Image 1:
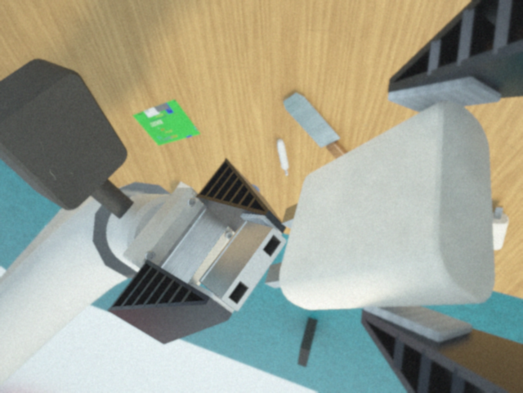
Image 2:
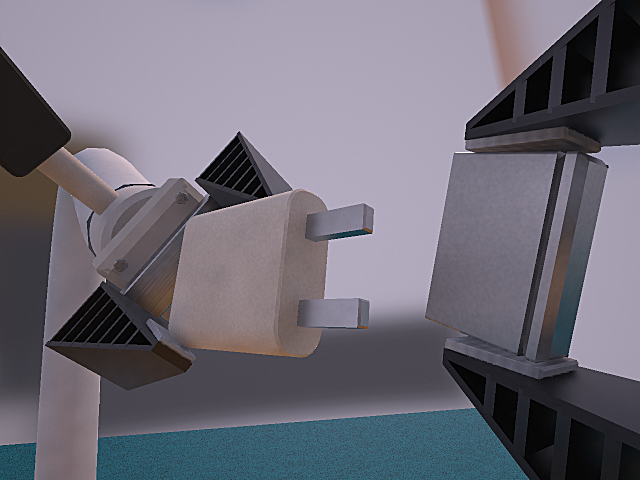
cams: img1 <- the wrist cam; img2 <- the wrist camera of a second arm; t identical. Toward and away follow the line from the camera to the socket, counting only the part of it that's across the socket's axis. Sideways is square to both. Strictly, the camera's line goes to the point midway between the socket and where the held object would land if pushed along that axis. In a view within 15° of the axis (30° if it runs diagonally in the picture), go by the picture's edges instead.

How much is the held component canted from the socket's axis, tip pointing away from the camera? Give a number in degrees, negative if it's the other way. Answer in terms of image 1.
10

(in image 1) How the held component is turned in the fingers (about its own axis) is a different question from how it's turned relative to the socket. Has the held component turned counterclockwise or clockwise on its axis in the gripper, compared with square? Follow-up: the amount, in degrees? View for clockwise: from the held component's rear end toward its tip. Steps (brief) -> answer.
Across its tip, its midline runs from (268, 285) to (289, 211)
Square in the fingers, that would run from (283, 288) to (276, 207)
So it's rolled about 24° clockwise
=> 24 degrees clockwise

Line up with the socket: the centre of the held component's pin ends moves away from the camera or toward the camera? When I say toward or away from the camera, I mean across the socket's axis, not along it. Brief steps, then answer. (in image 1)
Image 1: tip at (279, 246), socket at (255, 268)
Image 2: tip at (367, 264), socket at (453, 238)
Let g be the gap along the axis, d the offset away from image 1's camera, and s the offset downward in image 1
s ≈ -10.8 mm
In image 1 it looks 4.0 mm out along the axis: 0.58 g + 0.82 d + 0.06 s = 4.0
In image 2 it looks 16.9 mm out along the axis: 0.8 g - 0.59 d - 0.12 s = 16.9
Solving: g = 15.6 mm, d = -5.3 mm
=> away

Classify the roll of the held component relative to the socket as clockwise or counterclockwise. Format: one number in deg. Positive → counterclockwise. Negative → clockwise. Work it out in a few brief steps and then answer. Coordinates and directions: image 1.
Across its tip, its midline runs from (268, 285) to (289, 211)
Matched to the socket, that would run from (262, 281) to (295, 215)
So it's rolled about 11° counterclockwise
=> 11

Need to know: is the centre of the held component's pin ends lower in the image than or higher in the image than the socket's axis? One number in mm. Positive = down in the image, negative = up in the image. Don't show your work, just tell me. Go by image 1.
-10.8

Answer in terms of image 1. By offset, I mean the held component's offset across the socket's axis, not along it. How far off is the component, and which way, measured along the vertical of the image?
10.8 mm toward the top

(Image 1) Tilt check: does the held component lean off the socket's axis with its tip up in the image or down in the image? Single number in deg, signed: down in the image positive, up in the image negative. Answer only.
20

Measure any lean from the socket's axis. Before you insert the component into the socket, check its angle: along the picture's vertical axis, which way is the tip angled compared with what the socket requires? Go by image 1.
Down

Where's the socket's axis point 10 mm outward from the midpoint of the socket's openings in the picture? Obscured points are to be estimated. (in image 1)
(269, 276)

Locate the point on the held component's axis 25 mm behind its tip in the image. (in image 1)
(327, 231)

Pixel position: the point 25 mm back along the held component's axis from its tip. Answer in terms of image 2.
(288, 271)

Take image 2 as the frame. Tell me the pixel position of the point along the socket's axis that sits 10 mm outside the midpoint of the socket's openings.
(417, 231)

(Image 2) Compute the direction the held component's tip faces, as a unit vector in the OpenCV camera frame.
[0.76, -0.11, -0.64]

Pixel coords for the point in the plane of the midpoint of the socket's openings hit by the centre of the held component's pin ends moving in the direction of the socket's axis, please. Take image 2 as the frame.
(419, 281)

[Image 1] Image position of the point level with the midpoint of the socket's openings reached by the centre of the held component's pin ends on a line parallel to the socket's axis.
(256, 237)

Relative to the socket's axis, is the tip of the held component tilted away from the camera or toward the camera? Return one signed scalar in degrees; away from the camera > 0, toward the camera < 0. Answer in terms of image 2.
12

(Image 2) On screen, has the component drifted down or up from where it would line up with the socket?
Down
